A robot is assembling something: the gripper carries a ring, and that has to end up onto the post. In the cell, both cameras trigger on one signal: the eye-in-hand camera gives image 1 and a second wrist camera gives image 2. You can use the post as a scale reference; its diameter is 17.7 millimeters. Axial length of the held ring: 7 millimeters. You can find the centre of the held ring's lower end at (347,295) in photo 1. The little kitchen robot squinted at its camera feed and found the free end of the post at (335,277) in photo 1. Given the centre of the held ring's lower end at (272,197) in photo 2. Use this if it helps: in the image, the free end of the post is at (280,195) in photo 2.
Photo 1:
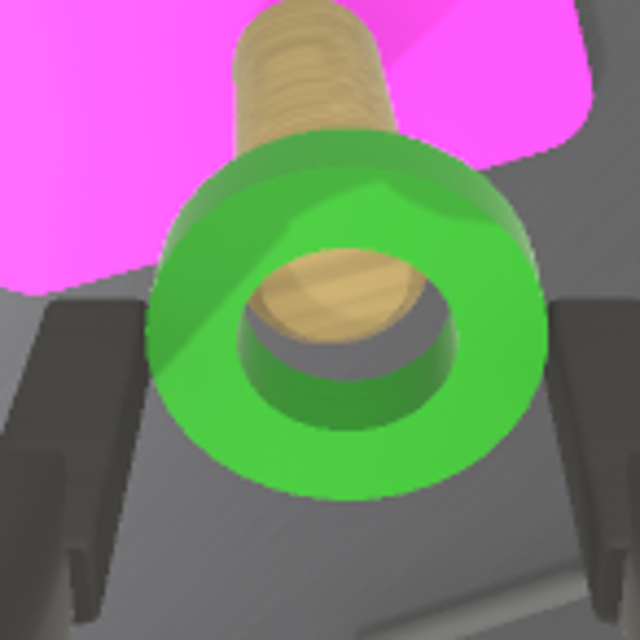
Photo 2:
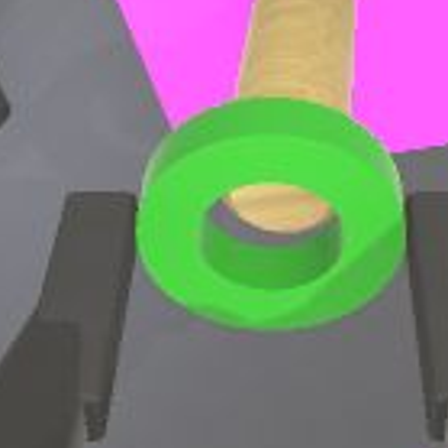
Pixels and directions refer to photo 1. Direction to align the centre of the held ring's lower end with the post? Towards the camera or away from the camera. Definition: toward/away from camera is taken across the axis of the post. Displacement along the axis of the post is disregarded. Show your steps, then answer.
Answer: Photo 1: leading end at (347,295), post at (335,277)
Photo 2: leading end at (272,197), post at (280,195)
Let g be the gap along the axis, d the offset away from photo 1's camera, and s the offset to the right in photo 1
s ≈ 0.8 mm
In photo 1 it looks 1.7 mm out along the axis: 0.55 g + 0.84 d = 1.7
In photo 2 it looks 0.4 mm out along the axis: 0.69 g - 0.7 d + 0.16 s = 0.4
Solving: g = 1.5 mm, d = 1.1 mm
So: towards

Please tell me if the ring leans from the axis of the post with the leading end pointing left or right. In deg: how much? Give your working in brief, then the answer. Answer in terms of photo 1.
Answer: Leading end at (347,295)
10 mm back along its center line: (347,362)
If it were straight, that would be at (356,362)
The difference has a component of 9.7 px left
At about 12.02 px/mm, that's 9.7 / 12.02 = 0.8 mm
Its rear end leans asin(0.8 / 10) = 5° that way, so its leading end points right
So: 5 deg right

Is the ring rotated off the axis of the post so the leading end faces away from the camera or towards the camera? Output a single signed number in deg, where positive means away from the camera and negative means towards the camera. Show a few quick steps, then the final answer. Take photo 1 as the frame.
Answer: Leading end at (347,295)
10 mm back along its center line: (347,362)
If it were straight, that would be at (356,362)
The difference has a component of 1.7 px towards the camera
At about 9.78 px/mm, that's 1.7 / 9.78 = 0.2 mm
Its rear end leans asin(0.2 / 10) = 1° that way, so its leading end points away from the camera
So: 1

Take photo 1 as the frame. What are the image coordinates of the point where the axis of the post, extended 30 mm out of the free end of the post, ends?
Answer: (367,508)

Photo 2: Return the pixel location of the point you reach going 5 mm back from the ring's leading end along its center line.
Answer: (271,225)

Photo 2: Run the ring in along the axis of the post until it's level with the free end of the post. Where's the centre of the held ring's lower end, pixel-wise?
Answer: (273,189)

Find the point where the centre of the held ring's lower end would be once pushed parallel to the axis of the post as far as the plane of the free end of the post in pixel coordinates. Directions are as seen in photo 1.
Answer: (345,286)
